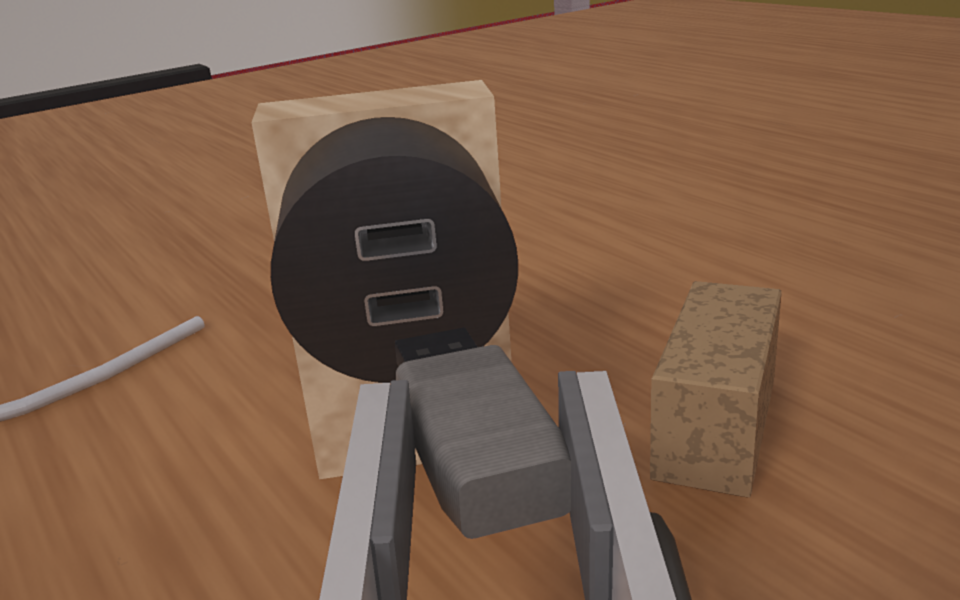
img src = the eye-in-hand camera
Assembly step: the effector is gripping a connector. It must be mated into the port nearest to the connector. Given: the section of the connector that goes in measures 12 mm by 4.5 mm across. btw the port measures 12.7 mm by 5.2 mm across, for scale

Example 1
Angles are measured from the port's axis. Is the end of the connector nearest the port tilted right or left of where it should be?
left
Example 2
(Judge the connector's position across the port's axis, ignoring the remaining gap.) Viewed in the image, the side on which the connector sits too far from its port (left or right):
Right
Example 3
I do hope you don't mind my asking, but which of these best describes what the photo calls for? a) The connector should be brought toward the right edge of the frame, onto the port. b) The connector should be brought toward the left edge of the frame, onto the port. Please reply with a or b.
b
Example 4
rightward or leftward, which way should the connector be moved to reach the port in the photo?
leftward
